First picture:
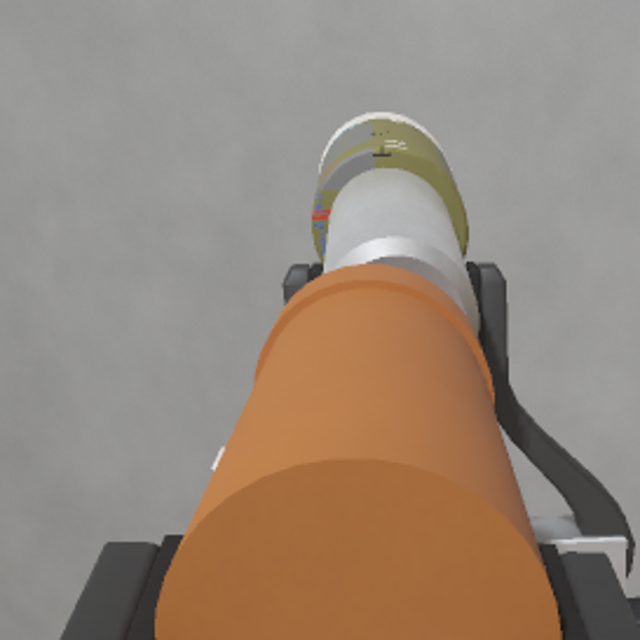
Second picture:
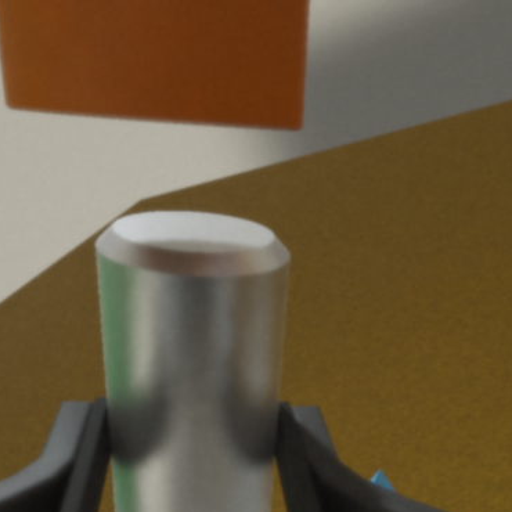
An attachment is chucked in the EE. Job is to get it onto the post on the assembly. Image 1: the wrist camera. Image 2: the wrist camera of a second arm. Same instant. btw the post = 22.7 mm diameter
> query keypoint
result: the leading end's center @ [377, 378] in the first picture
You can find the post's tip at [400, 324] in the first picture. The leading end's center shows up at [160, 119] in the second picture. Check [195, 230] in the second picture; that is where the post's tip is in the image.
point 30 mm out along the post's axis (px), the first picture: [406, 389]
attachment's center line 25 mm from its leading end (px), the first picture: [375, 423]
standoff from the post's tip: 11.7 mm
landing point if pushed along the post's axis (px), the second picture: [162, 237]
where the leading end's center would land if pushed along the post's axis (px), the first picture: [376, 353]

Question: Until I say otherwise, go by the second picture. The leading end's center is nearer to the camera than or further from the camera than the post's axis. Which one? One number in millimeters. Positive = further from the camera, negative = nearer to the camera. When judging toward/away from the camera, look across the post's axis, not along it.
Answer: -4.0

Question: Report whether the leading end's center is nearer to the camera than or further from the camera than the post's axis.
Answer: nearer

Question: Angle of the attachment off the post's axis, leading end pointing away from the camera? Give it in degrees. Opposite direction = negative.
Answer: -5.2

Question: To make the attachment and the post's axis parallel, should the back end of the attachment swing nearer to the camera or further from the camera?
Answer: nearer

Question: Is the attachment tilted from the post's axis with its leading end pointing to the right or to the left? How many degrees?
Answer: 0.6° right

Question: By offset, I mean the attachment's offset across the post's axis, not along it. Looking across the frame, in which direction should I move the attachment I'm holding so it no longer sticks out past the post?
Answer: To the right.

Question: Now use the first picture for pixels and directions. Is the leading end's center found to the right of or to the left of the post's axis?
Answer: left

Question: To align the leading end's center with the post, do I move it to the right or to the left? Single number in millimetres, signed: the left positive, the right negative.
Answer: -3.6

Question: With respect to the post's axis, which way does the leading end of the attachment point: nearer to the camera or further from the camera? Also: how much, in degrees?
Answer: 5.2° further

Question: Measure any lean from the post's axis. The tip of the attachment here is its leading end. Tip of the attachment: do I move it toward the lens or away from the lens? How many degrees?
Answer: Toward the lens, 5.2°
